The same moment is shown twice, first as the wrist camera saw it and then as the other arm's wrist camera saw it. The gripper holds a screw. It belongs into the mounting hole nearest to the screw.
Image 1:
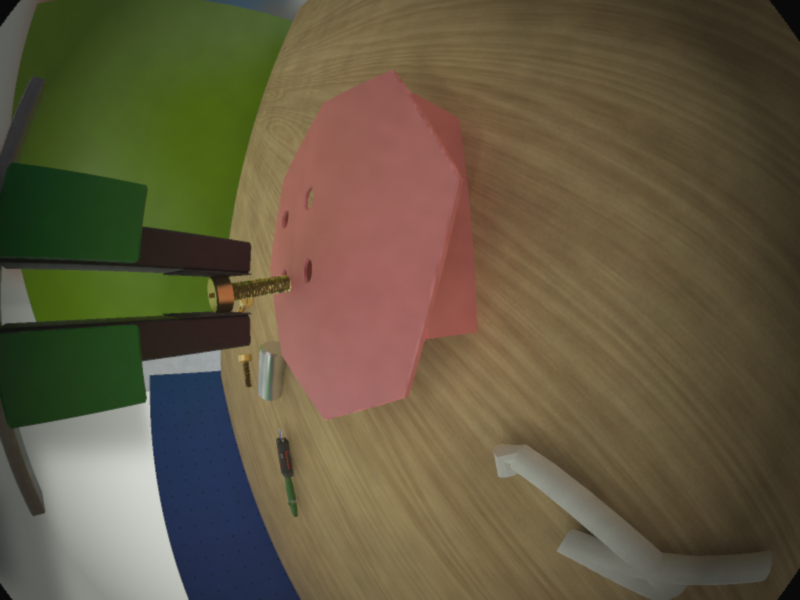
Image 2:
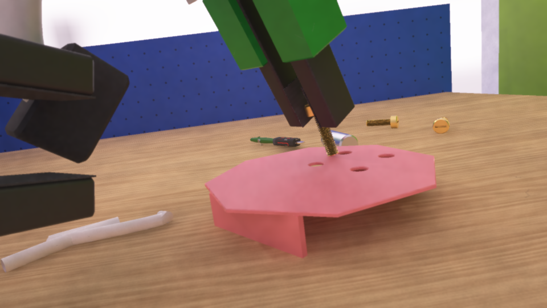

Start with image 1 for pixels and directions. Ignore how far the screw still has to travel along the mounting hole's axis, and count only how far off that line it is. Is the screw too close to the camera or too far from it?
Too close
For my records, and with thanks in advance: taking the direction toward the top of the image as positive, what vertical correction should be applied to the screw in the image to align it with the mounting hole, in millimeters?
+1.8 mm
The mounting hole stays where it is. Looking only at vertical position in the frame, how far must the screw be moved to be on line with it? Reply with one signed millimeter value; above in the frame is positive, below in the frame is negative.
+1.8 mm
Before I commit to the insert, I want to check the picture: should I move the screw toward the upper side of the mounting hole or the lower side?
Move it toward the upper side in the picture.
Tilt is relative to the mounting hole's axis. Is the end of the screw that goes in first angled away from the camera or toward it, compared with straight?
away
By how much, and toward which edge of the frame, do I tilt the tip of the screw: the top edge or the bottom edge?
8° toward the bottom edge
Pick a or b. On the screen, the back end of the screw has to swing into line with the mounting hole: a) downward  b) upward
b
